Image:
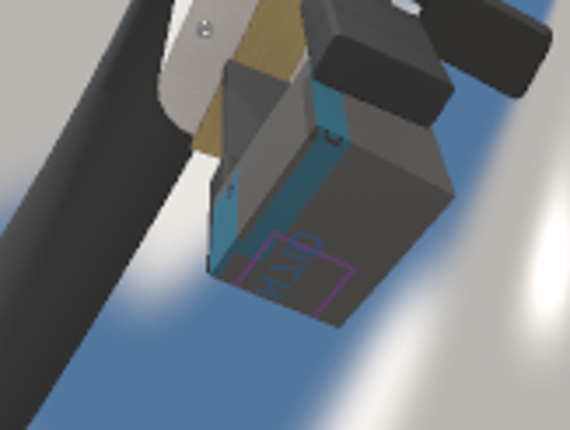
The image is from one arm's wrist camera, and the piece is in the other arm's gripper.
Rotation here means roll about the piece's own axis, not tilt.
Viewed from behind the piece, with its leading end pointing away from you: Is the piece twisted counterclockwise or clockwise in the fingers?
Counterclockwise
